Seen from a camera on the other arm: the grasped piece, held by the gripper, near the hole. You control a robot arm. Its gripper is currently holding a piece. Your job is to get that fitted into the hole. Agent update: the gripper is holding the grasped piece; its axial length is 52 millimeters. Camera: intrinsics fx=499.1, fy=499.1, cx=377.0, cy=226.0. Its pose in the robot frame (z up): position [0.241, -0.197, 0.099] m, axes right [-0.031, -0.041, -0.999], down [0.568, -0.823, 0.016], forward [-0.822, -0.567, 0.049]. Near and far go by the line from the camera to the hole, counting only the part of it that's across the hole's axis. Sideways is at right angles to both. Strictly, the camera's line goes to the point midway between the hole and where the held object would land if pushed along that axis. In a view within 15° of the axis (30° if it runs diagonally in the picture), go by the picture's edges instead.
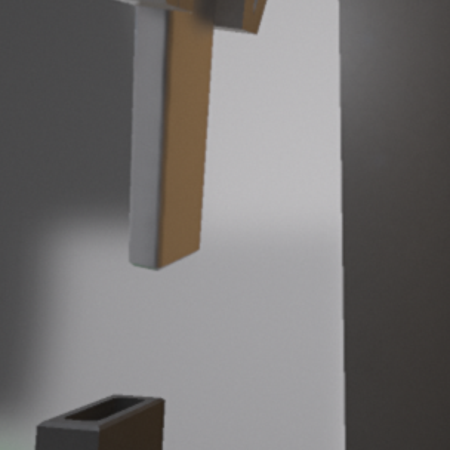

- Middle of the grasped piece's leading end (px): (166, 258)
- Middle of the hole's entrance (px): (107, 408)
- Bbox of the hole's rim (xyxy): [59, 396, 148, 422]
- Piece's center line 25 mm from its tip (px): (176, 46)
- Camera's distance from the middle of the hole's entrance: 7.3 cm
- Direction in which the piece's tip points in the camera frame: [-0.15, 0.96, 0.24]
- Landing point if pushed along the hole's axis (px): (157, 412)
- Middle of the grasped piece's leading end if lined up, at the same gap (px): (116, 257)
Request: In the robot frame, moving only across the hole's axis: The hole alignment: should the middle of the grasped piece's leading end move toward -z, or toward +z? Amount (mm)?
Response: +z, 6.6 mm
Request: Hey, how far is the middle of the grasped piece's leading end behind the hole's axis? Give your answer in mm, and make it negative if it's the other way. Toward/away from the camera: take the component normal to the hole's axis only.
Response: -3.6
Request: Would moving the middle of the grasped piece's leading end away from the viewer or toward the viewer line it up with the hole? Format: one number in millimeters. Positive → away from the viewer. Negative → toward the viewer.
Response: +3.6
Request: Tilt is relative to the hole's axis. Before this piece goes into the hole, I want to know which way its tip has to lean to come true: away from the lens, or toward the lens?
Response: Toward the lens
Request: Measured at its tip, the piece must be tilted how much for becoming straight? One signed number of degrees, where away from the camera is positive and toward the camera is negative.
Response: -19.3°
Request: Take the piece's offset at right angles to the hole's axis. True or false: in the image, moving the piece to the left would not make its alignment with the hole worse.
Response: True
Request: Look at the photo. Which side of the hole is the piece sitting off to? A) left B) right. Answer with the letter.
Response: B
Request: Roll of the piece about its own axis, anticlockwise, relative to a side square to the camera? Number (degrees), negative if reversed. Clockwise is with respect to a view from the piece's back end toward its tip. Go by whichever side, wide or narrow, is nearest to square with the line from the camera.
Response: -32.4
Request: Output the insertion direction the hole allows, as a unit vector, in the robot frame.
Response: [0.63, -0.78, 0.04]
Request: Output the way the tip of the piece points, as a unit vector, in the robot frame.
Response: [0.35, -0.92, 0.17]
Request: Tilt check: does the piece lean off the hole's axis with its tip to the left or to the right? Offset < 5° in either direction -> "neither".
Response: neither
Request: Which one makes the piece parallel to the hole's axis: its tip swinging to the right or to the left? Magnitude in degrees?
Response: Left, 1.3°
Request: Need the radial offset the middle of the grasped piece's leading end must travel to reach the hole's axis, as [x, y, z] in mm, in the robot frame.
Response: [-0.6, -0.1, 6.6]
